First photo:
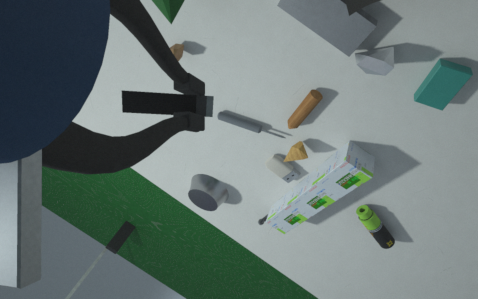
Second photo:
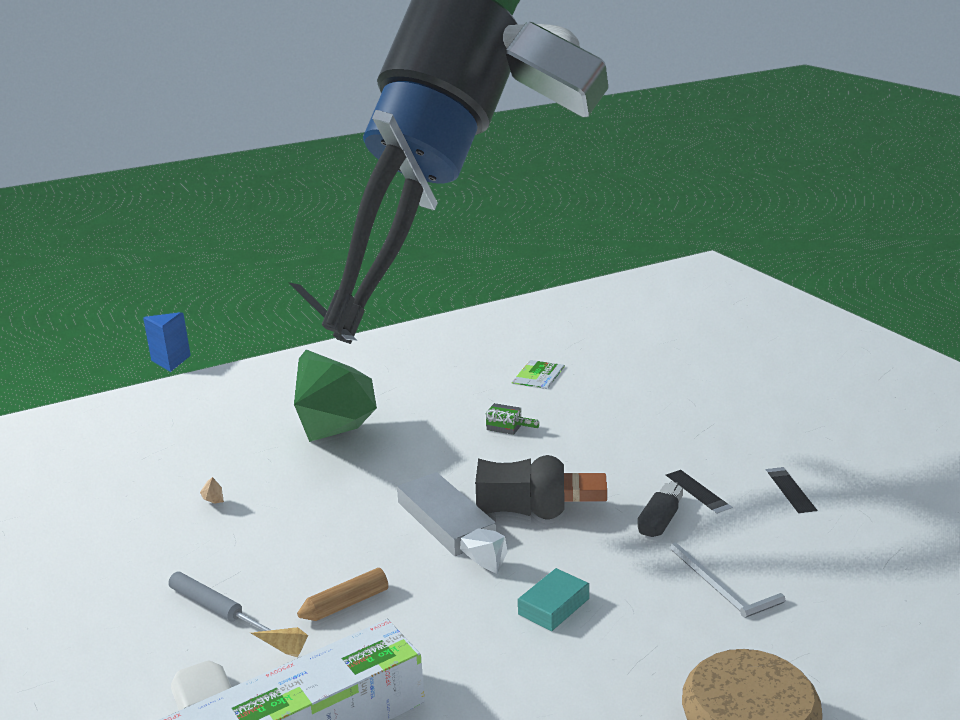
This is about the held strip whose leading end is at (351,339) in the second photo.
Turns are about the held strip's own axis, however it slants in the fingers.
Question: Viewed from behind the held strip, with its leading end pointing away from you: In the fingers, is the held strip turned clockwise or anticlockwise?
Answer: Clockwise
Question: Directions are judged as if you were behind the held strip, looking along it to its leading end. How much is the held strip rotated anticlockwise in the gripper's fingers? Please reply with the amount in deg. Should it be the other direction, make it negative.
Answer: -18
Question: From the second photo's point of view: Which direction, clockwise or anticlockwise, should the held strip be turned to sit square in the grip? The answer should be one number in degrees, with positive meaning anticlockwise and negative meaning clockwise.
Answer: -18
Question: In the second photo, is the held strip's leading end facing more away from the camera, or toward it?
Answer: Toward
